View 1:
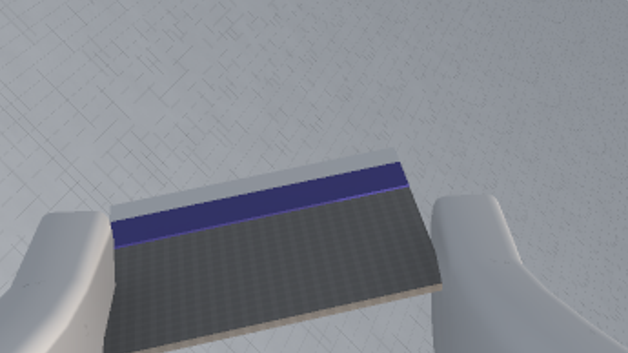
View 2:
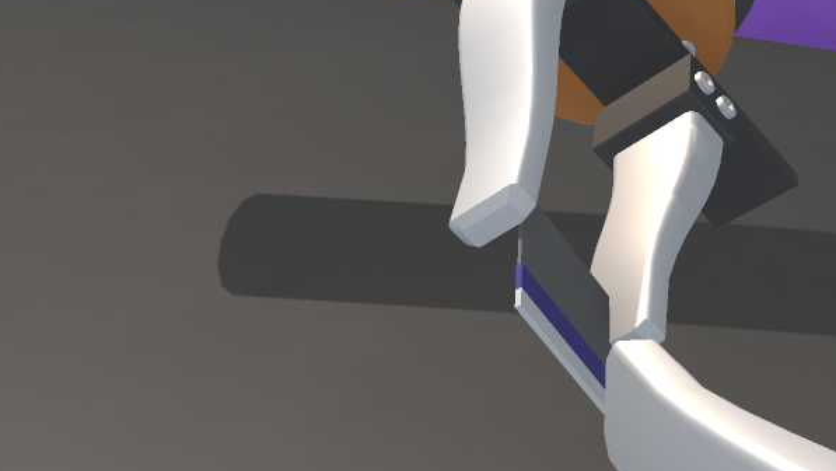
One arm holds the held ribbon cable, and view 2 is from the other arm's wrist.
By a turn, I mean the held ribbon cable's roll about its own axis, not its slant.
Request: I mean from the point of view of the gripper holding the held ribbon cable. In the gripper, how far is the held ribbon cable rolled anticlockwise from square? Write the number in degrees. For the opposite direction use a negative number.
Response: 8
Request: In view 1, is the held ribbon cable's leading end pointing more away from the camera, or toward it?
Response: away
